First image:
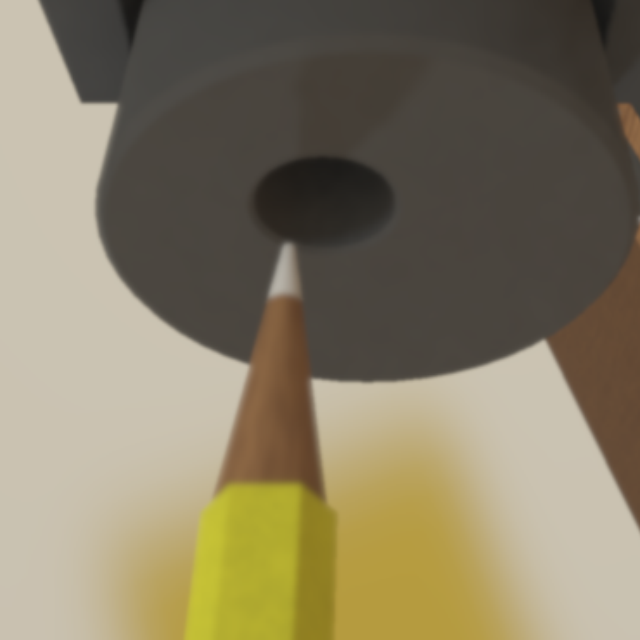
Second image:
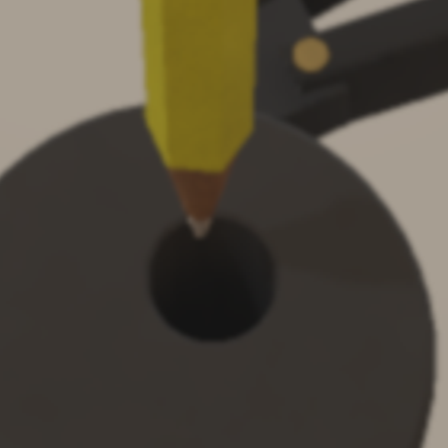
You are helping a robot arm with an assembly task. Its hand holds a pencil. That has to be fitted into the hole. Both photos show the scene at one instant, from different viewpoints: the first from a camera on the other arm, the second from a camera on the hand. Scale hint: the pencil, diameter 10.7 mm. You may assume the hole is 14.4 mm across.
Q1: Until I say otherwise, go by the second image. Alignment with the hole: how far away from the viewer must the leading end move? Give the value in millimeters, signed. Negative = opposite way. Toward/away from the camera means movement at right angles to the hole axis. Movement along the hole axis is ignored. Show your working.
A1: The second image: leading end at (200, 232), hole at (212, 276)
The first image: leading end at (289, 247), hole at (324, 207)
Let g be the gap along the axis, d the offset away from the second image's camera, and s the offset to the right in the second image
s ≈ -1.4 mm
In the second image it looks 4.6 mm out along the axis: 0.38 g + 0.93 d + 0.01 s = 4.6
In the first image it looks 3.9 mm out along the axis: 0.77 g - 0.23 d - 0.59 s = 3.9
Solving: g = 4.9 mm, d = 3.0 mm
Answer: -3.0

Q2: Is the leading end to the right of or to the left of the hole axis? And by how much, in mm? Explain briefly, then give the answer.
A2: Leading end at (200, 232), hole at (212, 276)
Gap along the axis ≈ 4.9 mm
Pushed straight in, it lands at (200, 250)
Its miss has a component of 12.3 px to the left
Scale that way ≈ 8.91 px/mm
Offset = 12.3 / 8.91 = 1.4 mm
Answer: 1.4 mm left

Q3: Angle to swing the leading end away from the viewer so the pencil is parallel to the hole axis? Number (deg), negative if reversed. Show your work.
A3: If it were straight, the pencil would be seen about 23° from end-on
It's seen about 24° from end-on
Its rear end leans 24 - 23 = 1° away from the viewer, so its leading end points toward the viewer
Answer: 1

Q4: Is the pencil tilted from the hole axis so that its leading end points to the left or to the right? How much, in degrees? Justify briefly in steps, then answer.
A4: Leading end at (200, 232)
30 mm back along its center line: (198, 105)
If it were straight, that would be at (199, 106)
The difference has a component of 0.9 px to the left
At about 10.08 px/mm, that's 0.9 / 10.08 = 0.1 mm
Its rear end leans asin(0.1 / 30) = 0° that way
Answer: 0°
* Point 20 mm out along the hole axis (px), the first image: (317, 390)
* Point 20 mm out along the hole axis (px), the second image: (213, 199)
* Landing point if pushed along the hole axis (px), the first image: (291, 207)

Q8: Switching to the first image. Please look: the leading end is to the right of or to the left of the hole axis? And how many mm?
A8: 3.3 mm left
